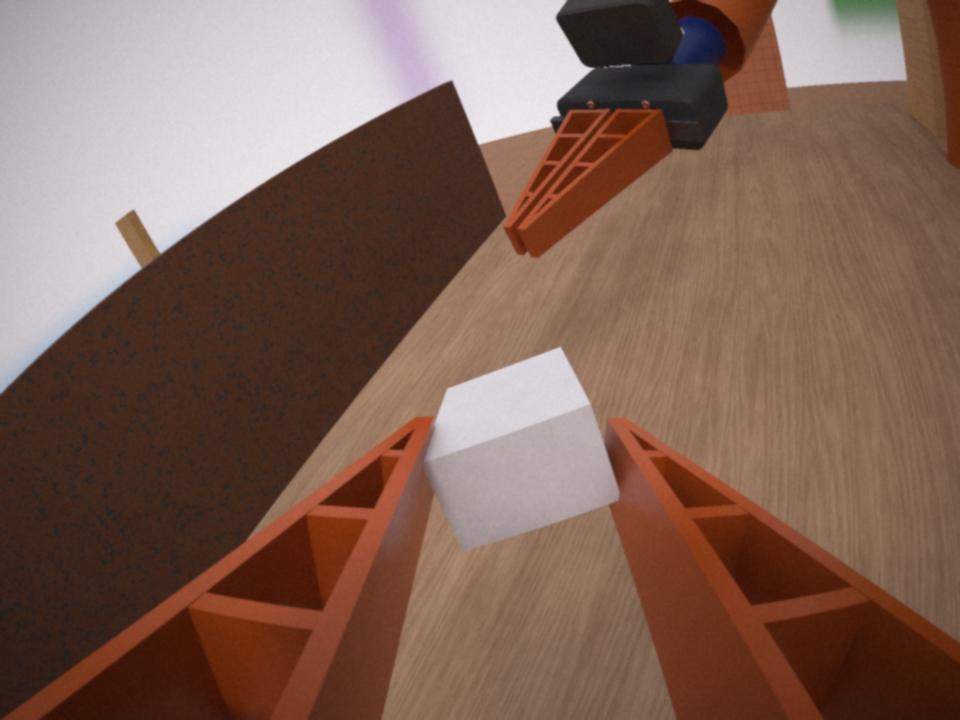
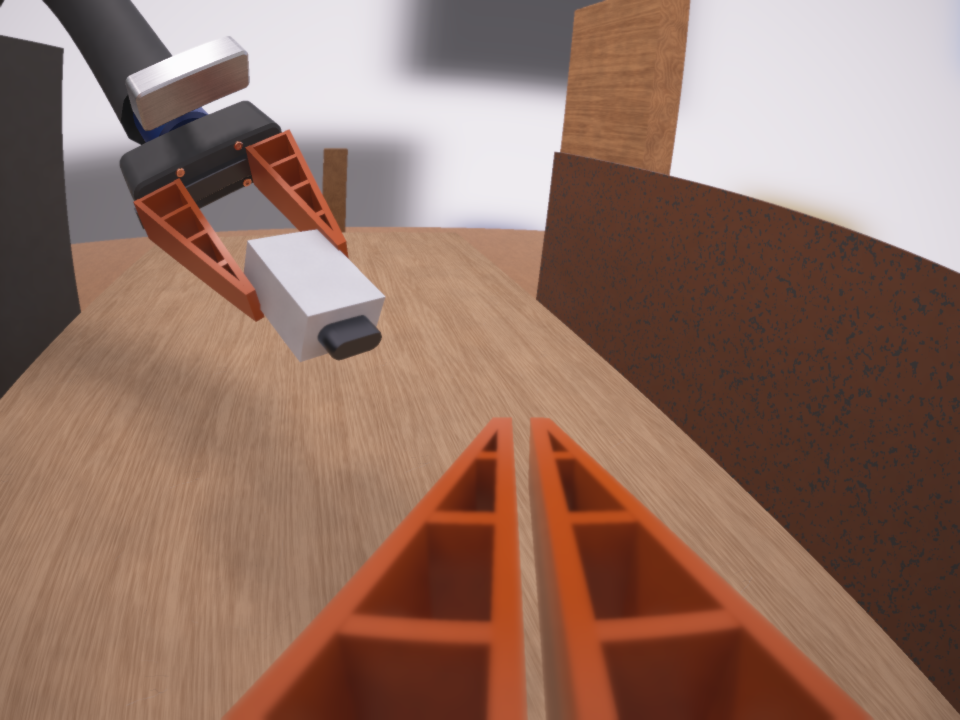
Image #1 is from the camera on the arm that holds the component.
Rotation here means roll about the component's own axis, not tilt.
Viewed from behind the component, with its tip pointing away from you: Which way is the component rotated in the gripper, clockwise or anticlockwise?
anticlockwise

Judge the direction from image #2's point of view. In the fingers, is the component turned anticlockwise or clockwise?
clockwise
